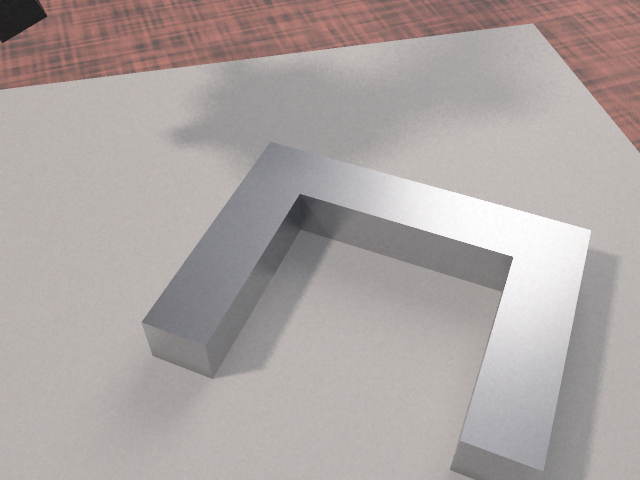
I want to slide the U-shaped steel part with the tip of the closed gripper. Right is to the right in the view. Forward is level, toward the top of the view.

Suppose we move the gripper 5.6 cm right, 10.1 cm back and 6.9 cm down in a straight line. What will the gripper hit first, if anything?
Nothing
